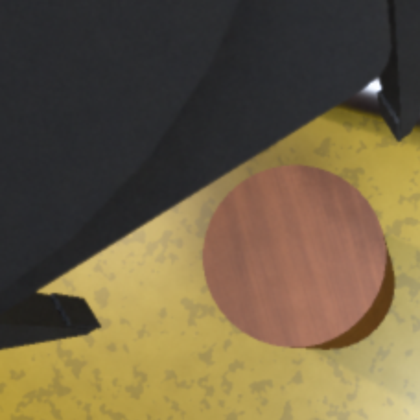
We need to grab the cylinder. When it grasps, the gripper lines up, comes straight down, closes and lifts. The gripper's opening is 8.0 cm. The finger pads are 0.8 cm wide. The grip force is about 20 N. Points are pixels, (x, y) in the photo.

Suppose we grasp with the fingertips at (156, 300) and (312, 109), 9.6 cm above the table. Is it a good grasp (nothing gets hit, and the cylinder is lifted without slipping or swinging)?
No
